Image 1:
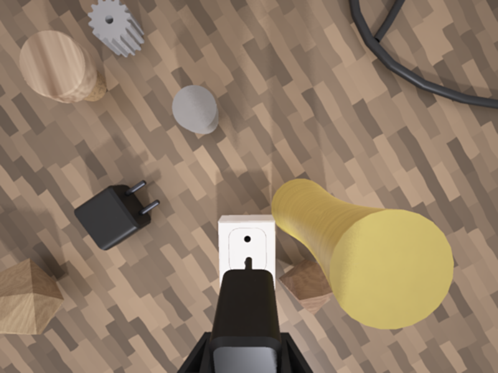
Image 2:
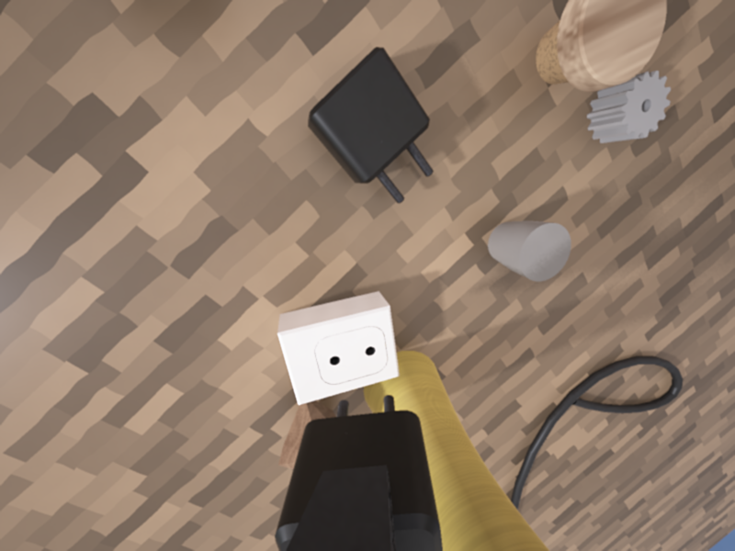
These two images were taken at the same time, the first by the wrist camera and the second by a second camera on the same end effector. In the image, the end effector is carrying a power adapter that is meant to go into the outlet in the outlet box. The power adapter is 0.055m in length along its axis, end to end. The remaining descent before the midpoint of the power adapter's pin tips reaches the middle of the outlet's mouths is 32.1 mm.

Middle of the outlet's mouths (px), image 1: (247, 250)
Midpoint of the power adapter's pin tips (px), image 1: (249, 271)
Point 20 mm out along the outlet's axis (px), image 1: (247, 262)
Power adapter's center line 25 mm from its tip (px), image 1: (248, 308)
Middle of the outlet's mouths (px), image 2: (352, 355)
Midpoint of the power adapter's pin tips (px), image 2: (366, 400)
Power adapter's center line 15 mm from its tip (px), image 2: (365, 429)
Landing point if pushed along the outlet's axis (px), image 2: (352, 357)
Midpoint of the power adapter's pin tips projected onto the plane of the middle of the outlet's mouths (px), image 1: (249, 251)

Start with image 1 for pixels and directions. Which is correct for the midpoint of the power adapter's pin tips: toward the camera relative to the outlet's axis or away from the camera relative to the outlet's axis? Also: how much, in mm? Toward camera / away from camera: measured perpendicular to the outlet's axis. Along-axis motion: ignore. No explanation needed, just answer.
Away, 0.3 mm
